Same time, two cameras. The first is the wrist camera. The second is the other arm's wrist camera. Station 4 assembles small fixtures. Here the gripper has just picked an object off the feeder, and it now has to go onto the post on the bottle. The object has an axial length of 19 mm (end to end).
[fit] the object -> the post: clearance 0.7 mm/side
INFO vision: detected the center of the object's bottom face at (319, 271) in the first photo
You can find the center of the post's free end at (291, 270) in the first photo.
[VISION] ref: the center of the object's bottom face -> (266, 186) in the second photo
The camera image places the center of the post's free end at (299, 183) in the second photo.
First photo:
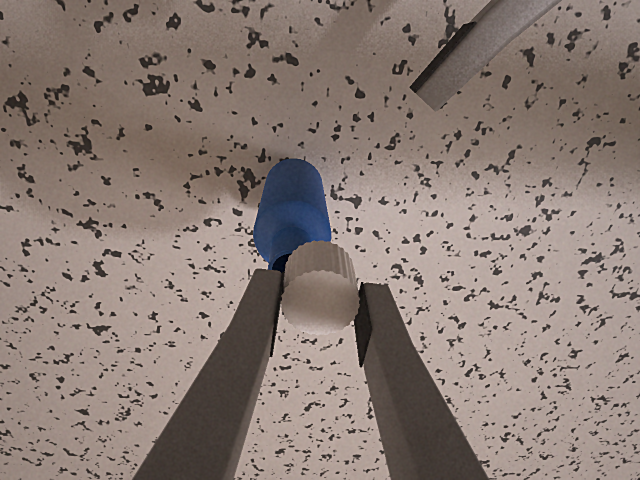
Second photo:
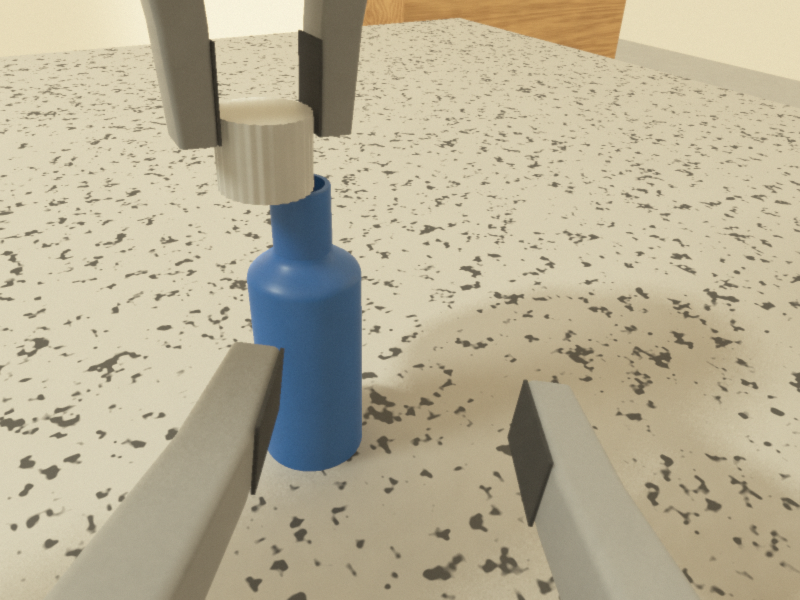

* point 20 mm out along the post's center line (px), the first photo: (290, 306)
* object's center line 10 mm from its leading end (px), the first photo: (319, 287)
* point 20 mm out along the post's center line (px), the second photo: (294, 104)
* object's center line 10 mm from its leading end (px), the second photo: (264, 146)
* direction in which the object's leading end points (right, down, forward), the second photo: [-0.06, 0.85, 0.52]
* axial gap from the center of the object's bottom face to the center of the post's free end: 1.6 mm
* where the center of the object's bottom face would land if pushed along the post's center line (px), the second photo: (266, 192)
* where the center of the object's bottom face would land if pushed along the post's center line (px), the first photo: (319, 268)
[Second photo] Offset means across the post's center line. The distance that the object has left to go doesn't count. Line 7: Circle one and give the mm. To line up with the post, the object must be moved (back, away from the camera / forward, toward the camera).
Back, away from the camera, 4.8 mm
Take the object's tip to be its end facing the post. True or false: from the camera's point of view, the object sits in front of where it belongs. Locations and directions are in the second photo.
True
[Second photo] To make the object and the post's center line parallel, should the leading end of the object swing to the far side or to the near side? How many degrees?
far side, 1°
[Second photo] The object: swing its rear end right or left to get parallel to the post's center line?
left
